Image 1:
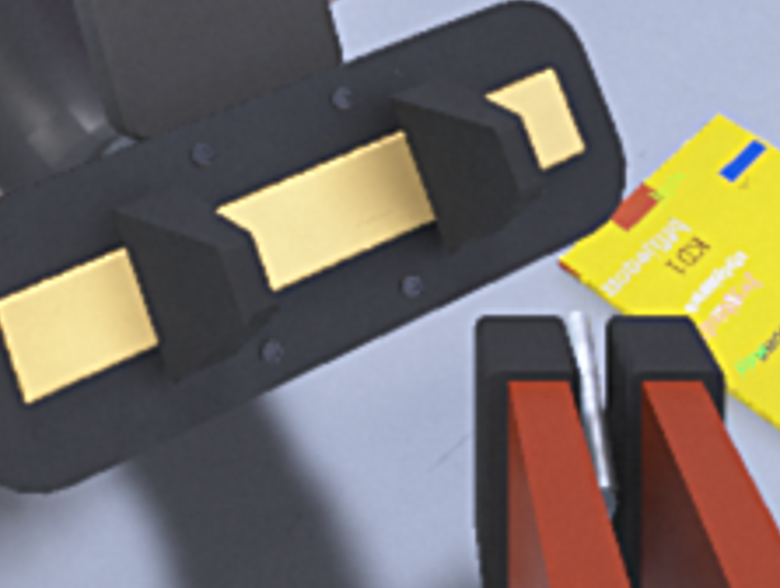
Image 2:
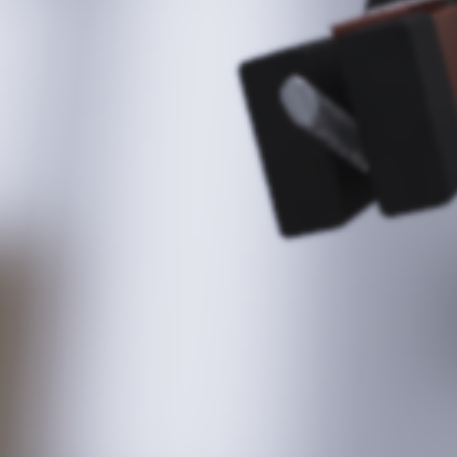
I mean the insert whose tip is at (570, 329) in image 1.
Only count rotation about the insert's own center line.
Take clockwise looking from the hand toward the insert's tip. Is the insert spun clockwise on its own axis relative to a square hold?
yes
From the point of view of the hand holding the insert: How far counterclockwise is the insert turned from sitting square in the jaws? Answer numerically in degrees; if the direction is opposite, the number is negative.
-20
